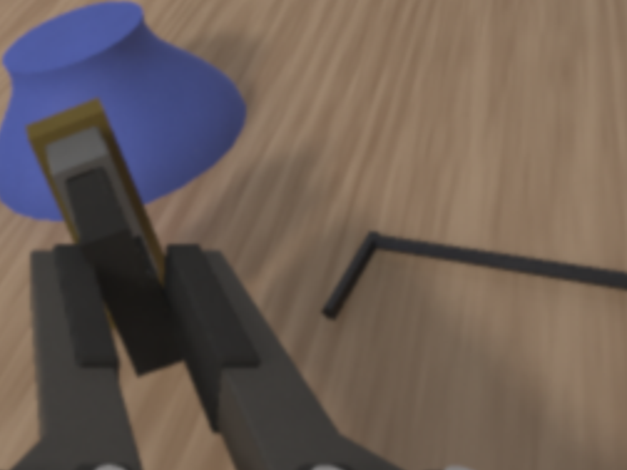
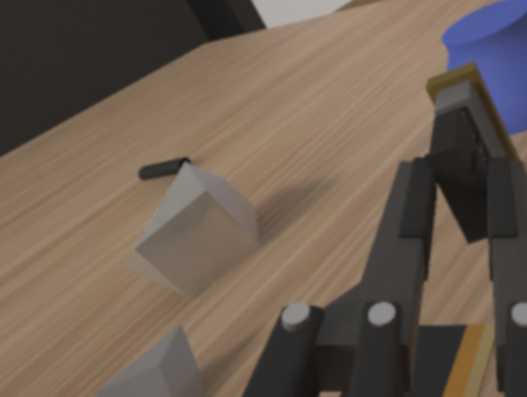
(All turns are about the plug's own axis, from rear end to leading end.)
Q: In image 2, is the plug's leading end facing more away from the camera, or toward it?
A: away
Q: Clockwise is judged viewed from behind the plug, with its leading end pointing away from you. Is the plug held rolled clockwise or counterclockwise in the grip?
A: counterclockwise
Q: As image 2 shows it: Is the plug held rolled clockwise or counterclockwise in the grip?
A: counterclockwise
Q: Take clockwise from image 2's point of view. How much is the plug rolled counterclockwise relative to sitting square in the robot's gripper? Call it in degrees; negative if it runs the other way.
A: 22.8
